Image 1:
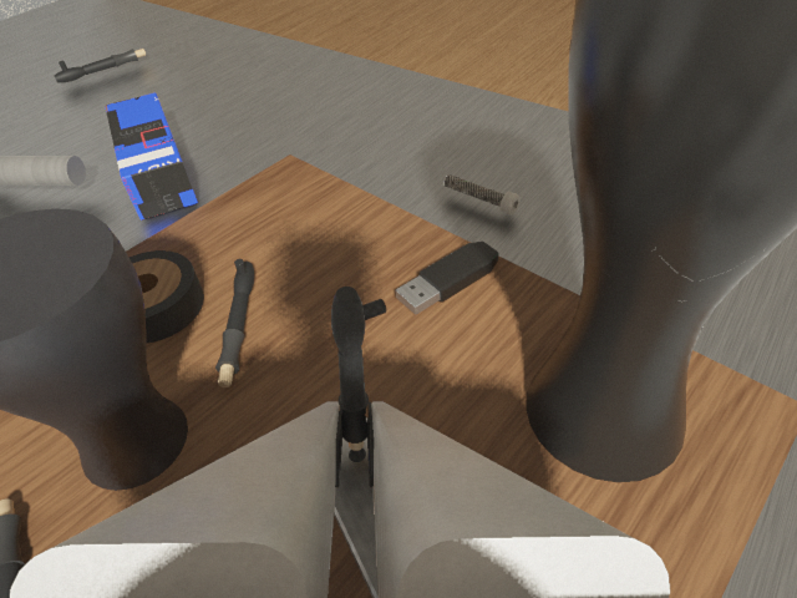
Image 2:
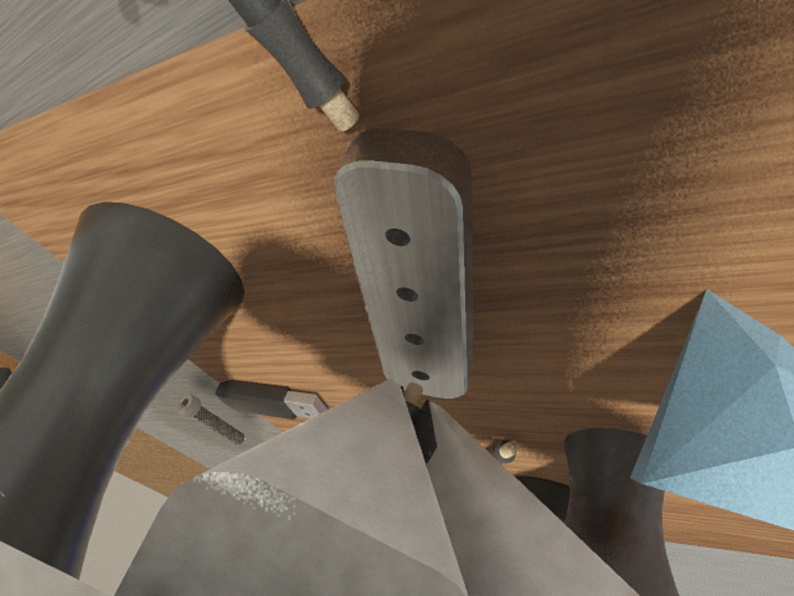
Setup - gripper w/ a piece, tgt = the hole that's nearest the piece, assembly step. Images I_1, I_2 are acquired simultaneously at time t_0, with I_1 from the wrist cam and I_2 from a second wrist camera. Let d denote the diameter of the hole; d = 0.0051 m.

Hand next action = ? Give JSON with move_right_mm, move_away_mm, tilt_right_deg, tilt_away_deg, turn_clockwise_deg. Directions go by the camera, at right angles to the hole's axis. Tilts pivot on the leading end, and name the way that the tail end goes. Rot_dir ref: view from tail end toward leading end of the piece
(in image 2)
{"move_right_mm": 0.4, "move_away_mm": -1.7, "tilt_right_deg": 5, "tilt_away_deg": -1, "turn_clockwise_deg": 0}
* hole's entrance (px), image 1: [357, 454]
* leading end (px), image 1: [356, 444]
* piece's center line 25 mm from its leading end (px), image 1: [352, 390]
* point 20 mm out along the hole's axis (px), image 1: [348, 416]
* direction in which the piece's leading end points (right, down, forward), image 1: [-0.01, 0.73, 0.69]
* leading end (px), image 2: [416, 386]
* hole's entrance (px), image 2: [420, 375]
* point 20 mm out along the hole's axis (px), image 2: [401, 445]
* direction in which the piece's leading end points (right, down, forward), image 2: [0.34, -0.78, 0.52]
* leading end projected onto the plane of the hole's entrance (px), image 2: [418, 378]
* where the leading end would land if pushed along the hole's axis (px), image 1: [357, 448]
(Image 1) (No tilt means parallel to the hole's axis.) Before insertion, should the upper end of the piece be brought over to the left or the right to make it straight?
left
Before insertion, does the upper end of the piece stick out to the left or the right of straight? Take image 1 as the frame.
right
